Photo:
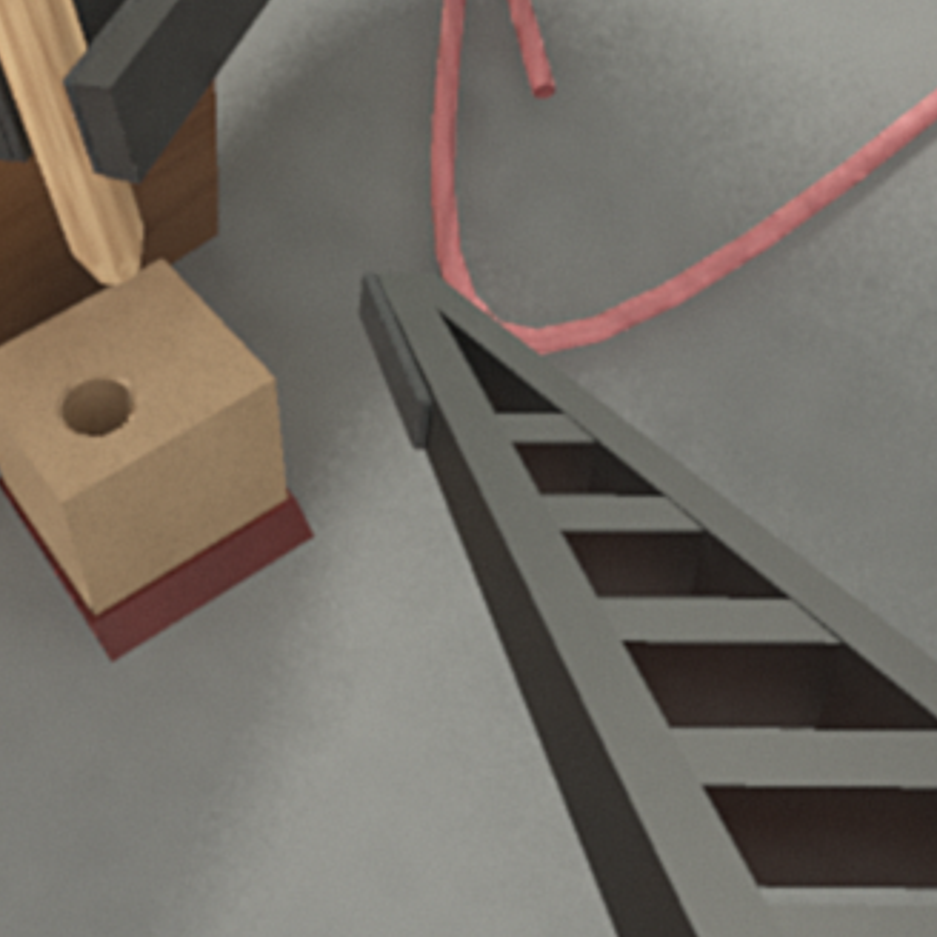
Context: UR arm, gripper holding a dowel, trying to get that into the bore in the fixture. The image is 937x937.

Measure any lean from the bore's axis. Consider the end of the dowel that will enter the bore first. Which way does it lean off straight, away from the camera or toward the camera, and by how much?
Toward the camera, 4°
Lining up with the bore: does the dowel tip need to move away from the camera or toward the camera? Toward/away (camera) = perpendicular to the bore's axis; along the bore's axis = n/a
Away
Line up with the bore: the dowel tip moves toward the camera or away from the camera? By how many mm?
5.9 mm away
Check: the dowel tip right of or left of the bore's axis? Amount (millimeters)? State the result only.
7.3 mm right
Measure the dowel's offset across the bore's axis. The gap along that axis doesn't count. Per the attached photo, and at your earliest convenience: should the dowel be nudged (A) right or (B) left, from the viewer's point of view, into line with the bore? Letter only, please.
B
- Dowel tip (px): (117, 268)
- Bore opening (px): (96, 403)
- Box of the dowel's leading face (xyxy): [95, 252, 139, 284]
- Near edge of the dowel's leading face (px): (121, 282)
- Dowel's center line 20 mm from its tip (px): (78, 155)
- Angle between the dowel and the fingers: 90°
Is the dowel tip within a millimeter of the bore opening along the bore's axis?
No
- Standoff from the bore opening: 34.8 mm
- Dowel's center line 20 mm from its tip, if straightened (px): (94, 159)
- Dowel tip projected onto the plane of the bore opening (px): (149, 423)
